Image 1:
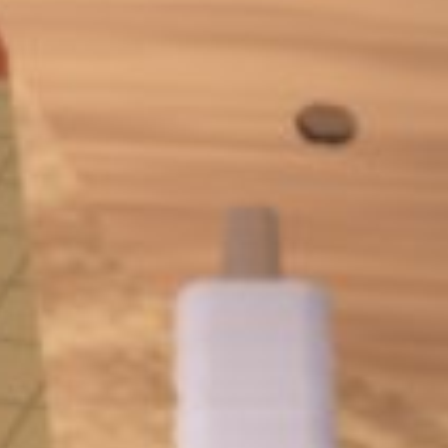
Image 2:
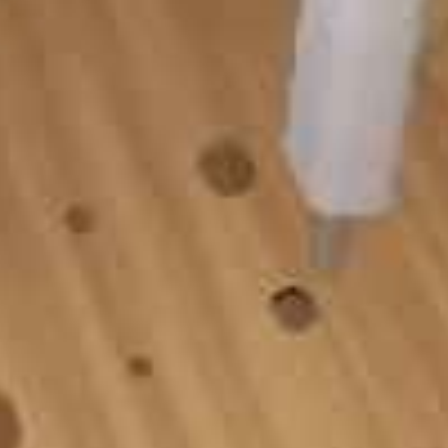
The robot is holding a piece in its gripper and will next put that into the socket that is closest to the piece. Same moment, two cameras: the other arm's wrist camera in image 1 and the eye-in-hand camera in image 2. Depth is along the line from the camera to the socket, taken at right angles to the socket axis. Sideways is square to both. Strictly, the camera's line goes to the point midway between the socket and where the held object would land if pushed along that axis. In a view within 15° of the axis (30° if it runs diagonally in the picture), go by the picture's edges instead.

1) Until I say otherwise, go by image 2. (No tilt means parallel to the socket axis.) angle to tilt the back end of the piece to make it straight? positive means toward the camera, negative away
+16°
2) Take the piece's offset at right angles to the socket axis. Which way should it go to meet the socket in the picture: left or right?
Left
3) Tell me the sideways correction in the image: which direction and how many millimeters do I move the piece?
Left, 3.8 mm
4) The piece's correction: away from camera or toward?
Away from the camera.
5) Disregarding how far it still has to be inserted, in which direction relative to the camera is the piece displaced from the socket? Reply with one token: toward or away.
toward
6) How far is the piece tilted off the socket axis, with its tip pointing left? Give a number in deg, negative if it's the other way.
8
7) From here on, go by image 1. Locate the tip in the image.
[250, 218]
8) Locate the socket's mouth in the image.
[326, 124]
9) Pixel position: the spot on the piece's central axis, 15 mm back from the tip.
[253, 330]
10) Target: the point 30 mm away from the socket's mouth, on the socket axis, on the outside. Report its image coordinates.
[269, 278]
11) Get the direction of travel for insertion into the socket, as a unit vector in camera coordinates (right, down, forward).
[0.14, -0.64, 0.76]
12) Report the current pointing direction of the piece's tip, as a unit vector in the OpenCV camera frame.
[-0.07, -0.80, 0.59]
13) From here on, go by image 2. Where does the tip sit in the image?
[325, 264]
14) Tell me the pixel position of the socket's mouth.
[294, 309]
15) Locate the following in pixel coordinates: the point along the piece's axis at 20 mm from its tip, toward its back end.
[346, 117]
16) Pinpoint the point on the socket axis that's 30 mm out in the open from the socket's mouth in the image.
[282, 162]
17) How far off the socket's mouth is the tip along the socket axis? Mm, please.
15.7 mm
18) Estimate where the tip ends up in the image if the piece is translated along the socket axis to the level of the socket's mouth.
[328, 335]
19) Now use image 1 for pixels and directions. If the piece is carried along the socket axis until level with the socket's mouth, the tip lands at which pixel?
[280, 142]
